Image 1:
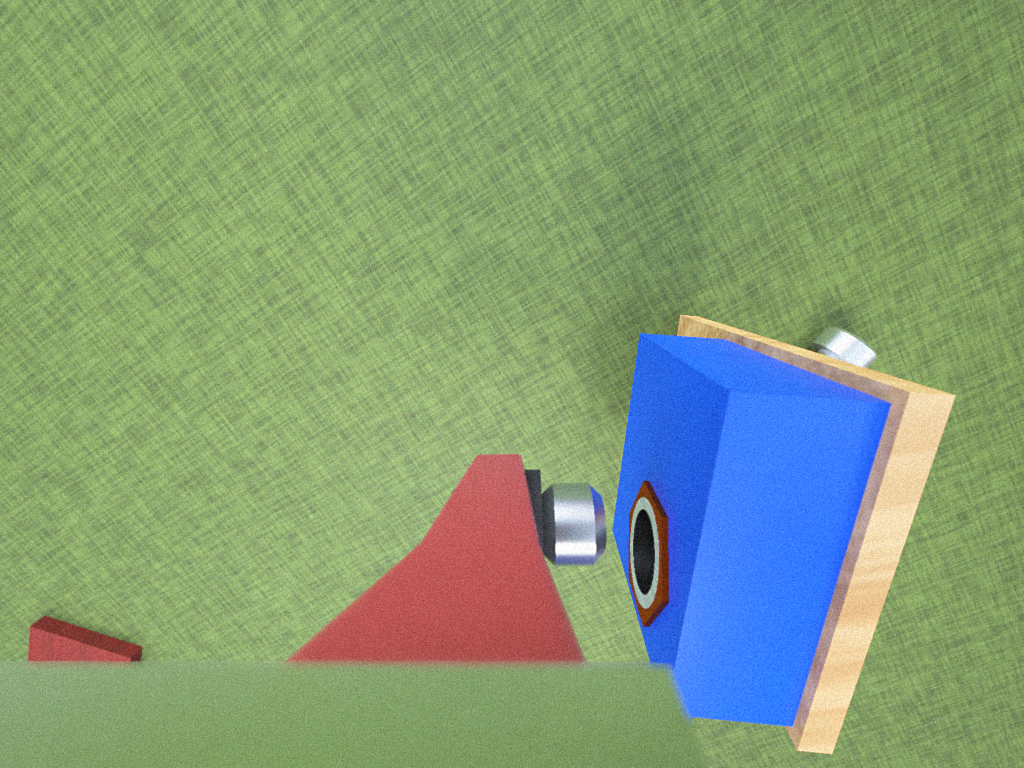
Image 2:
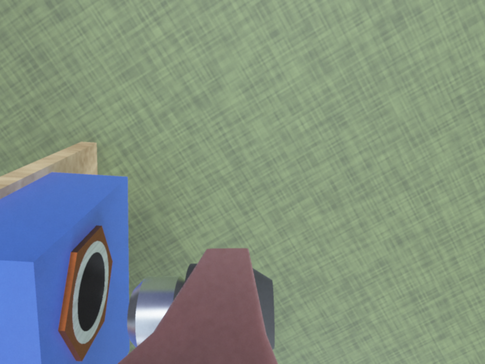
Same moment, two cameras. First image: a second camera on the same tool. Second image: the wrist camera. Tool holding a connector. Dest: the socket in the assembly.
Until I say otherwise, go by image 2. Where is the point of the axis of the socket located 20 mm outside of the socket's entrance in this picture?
(173, 295)

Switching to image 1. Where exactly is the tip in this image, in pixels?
(601, 523)

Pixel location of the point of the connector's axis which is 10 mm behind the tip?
(558, 523)

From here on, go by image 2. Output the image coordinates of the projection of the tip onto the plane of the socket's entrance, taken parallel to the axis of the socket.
(93, 312)

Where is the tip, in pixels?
(135, 314)

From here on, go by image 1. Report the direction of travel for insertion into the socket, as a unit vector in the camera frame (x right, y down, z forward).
[1.00, 0.07, -0.03]

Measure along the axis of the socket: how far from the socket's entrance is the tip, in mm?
10.5 mm

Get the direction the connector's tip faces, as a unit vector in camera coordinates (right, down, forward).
[1.00, -0.02, -0.03]

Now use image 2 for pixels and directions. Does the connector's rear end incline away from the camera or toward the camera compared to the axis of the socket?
Toward

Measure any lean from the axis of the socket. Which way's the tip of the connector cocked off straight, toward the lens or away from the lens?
Away

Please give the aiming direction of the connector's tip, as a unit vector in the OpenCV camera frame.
[-1.00, 0.02, 0.03]

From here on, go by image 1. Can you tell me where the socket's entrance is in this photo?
(643, 550)

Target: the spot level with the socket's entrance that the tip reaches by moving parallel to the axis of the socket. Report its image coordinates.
(646, 527)

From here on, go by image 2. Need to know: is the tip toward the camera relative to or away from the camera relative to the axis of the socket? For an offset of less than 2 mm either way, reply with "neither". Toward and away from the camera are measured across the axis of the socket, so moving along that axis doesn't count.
Away

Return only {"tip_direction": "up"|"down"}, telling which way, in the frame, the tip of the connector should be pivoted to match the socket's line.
{"tip_direction": "up"}

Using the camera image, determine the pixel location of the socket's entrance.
(92, 290)

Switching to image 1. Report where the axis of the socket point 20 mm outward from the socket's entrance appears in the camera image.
(558, 543)

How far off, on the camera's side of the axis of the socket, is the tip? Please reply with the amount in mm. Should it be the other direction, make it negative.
3.2

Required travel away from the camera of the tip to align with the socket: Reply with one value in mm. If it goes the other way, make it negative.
3.2
